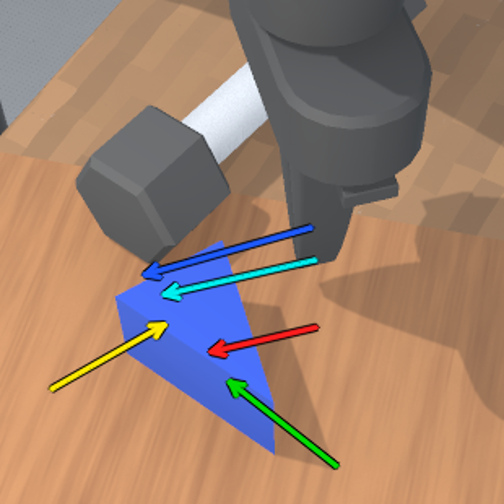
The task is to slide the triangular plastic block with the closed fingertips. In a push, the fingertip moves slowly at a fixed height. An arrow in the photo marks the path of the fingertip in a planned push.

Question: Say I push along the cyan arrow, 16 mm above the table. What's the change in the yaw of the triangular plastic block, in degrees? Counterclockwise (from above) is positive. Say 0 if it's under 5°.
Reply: 47
